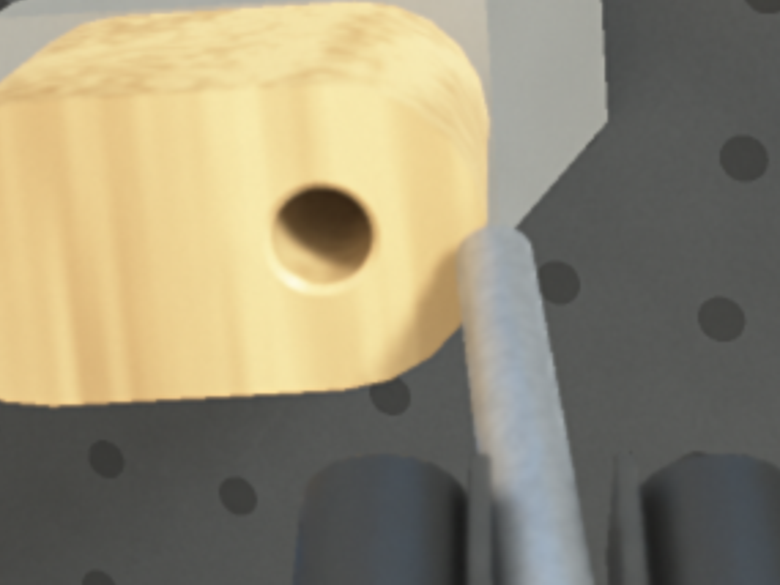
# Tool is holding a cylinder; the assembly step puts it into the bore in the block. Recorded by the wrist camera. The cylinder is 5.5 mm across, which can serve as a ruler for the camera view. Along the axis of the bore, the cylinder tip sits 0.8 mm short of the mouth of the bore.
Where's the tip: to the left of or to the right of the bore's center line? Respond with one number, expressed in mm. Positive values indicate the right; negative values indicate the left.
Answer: 12
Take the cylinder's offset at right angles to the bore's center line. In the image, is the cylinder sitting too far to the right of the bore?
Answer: Yes
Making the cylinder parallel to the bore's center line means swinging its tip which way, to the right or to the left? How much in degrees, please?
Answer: 8° right
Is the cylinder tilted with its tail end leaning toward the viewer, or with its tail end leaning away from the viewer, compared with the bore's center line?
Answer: Away
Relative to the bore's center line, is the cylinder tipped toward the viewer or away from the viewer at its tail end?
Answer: Away
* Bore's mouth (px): (321, 239)
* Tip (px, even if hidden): (493, 252)
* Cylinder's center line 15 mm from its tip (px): (514, 397)
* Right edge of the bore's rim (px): (372, 246)
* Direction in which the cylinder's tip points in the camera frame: [-0.09, -0.44, 0.89]
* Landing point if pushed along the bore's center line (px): (493, 248)
